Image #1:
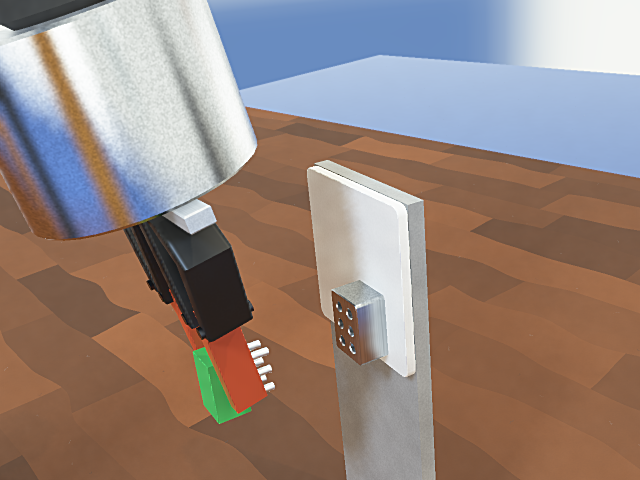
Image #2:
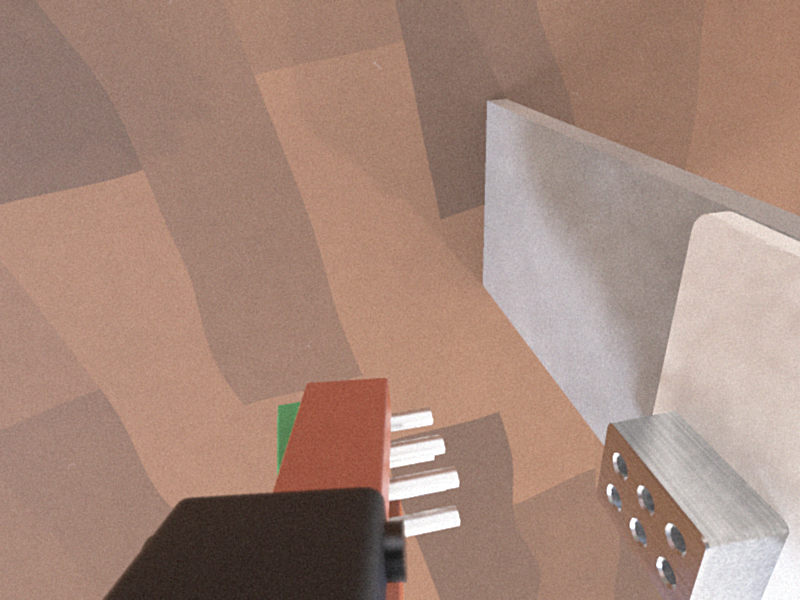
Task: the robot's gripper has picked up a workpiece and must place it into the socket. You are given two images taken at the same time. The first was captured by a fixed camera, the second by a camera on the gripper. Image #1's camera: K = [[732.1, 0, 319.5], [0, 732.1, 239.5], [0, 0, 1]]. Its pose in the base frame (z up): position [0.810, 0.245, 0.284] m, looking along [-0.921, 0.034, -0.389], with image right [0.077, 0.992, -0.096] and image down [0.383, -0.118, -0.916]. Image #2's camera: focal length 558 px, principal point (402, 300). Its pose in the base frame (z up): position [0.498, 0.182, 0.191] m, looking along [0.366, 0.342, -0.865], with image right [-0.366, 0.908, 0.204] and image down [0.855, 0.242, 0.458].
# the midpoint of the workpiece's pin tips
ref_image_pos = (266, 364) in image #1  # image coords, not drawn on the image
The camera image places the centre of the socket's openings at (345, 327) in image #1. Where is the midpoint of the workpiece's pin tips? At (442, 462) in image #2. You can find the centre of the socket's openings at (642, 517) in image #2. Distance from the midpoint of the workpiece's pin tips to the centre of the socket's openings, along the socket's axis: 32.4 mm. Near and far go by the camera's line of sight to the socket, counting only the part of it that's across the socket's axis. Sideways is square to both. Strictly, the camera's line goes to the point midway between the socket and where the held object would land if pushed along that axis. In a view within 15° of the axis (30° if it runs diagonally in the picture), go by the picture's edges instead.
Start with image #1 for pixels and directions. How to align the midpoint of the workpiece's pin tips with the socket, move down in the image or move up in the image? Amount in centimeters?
0.29 cm up
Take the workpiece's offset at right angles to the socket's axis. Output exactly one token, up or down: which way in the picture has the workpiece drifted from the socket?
down
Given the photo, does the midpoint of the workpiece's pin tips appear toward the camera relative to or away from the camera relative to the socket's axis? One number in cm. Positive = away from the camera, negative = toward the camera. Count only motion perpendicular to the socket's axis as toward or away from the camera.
1.47
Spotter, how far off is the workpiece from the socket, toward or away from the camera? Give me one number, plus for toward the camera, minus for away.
-14.7 mm
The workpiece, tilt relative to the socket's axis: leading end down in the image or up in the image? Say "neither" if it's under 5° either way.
neither
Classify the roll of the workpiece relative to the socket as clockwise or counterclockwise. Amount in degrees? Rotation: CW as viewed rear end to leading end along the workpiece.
4° counterclockwise
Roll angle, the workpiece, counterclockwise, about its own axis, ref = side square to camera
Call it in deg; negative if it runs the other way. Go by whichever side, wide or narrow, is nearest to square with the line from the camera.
-30
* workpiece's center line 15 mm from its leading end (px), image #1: (232, 377)
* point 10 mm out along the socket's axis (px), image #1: (324, 335)
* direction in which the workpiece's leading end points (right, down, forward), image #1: [0.87, -0.27, 0.42]
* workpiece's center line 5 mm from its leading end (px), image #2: (414, 468)
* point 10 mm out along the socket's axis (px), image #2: (588, 528)
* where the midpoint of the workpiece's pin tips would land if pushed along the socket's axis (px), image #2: (617, 429)
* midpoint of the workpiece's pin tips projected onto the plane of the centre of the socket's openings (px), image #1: (334, 338)
